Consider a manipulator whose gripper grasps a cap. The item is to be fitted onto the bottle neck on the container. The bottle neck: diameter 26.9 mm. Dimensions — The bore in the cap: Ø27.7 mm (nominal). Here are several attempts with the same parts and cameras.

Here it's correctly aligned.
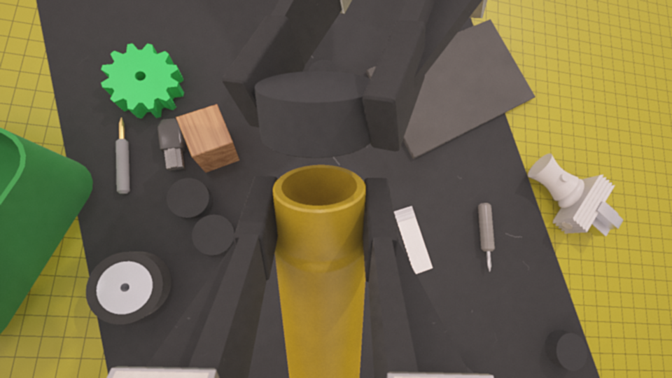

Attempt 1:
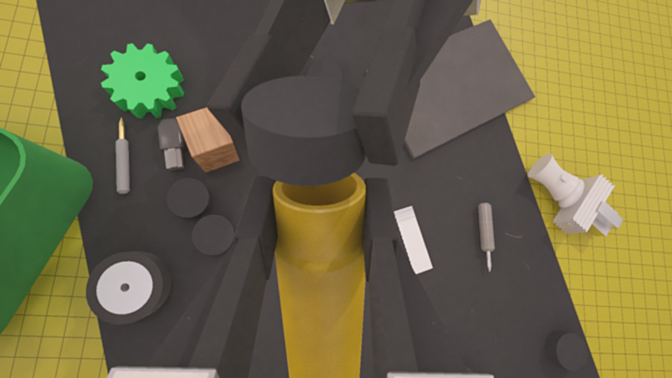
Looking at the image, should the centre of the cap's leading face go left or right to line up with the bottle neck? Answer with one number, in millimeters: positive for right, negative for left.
2.8
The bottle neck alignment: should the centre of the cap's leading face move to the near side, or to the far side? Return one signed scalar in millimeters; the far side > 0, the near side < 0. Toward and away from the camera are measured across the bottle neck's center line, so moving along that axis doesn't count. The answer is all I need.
4.8
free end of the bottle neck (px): [319, 184]
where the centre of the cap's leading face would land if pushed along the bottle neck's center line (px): [309, 193]
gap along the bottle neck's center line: 13.7 mm

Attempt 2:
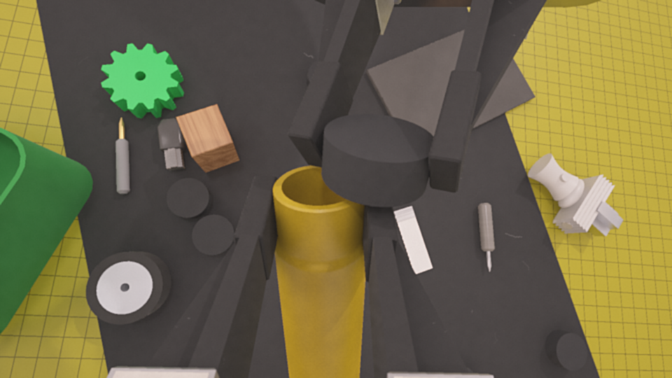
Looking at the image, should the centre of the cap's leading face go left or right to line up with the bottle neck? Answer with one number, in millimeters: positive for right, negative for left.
-15.7
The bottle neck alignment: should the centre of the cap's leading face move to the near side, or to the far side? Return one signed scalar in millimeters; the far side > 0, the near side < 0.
-1.2
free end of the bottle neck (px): [319, 184]
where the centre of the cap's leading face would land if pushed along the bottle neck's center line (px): [373, 183]
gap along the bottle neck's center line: 2.4 mm

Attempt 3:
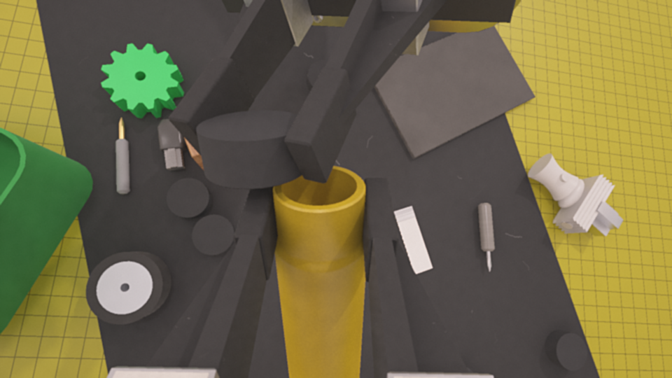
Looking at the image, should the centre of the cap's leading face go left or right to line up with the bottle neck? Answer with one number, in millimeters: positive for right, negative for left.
17.3
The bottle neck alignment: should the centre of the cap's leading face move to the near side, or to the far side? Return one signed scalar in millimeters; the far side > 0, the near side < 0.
-7.0
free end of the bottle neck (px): [319, 184]
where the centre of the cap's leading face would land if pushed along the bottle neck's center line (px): [259, 177]
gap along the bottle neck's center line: 3.7 mm

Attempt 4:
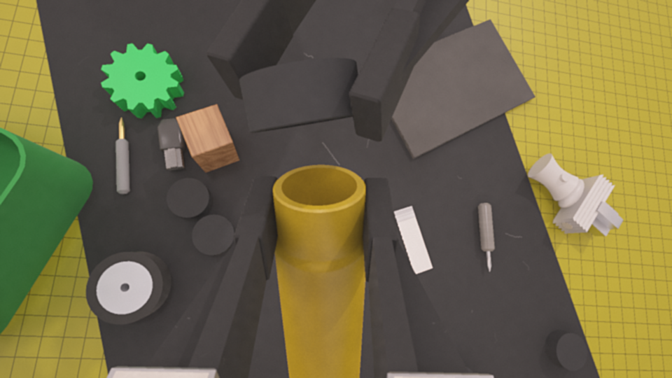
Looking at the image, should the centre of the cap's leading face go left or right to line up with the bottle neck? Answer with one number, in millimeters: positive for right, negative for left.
2.7
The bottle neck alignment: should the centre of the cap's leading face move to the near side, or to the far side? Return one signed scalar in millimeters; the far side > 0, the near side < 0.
-0.7
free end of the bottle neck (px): [319, 184]
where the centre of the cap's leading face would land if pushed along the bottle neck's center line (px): [310, 183]
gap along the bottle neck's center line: 18.5 mm

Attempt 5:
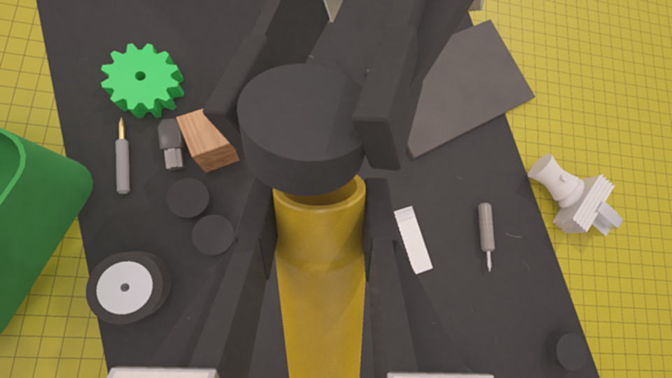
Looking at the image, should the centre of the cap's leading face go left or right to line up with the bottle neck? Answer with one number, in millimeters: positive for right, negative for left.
3.4
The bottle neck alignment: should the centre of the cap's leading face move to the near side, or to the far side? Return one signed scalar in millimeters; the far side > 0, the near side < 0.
6.5
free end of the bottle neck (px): [319, 184]
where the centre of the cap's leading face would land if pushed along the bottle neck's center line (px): [307, 197]
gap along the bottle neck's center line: 15.3 mm

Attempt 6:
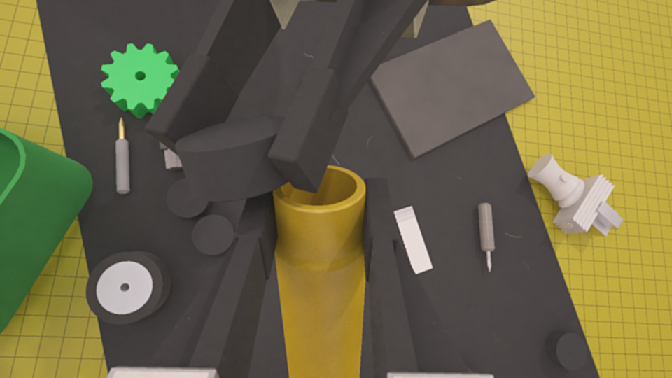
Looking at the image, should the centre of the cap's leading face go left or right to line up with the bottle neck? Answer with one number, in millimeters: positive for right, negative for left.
20.1
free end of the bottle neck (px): [319, 184]
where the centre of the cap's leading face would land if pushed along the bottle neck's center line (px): [249, 189]
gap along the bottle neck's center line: 4.0 mm

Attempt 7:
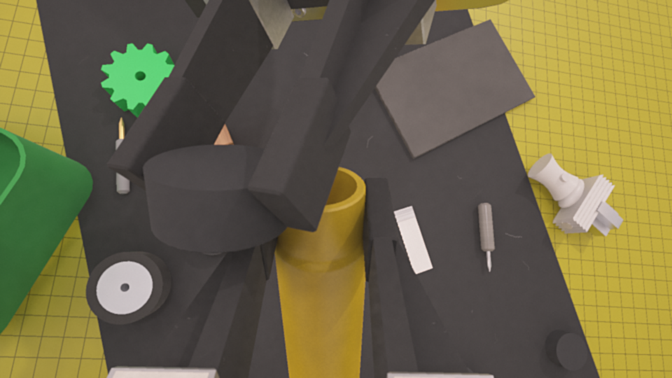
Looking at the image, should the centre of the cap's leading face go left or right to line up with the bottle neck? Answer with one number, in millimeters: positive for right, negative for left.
24.8
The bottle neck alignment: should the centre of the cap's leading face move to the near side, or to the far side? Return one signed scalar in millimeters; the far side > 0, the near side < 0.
17.6
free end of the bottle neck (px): [319, 184]
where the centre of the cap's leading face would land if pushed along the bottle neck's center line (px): [227, 231]
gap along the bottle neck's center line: 4.2 mm
